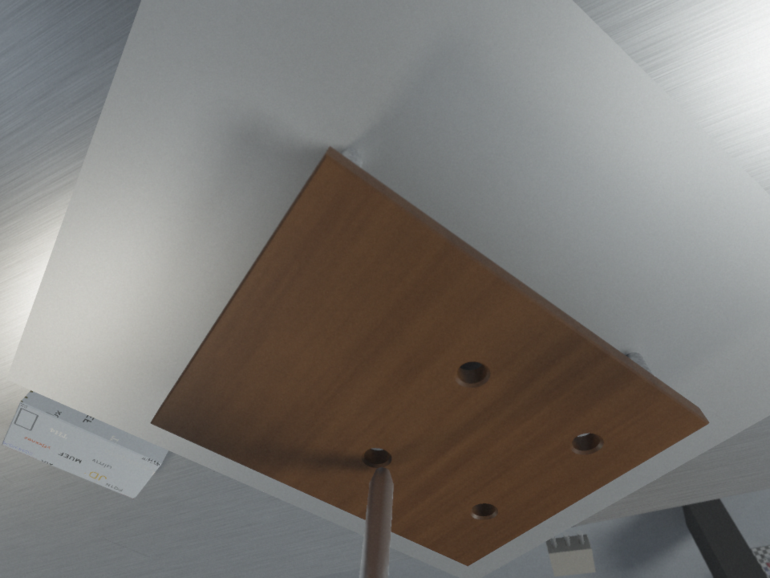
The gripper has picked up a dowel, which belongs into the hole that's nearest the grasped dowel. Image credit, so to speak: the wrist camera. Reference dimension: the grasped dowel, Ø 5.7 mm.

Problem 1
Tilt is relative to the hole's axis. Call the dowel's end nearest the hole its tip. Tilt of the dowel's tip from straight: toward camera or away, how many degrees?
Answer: Away, 1.9°
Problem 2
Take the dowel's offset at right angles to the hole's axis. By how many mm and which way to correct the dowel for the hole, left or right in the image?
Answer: 2 mm left
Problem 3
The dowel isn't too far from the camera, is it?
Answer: Yes, it is.
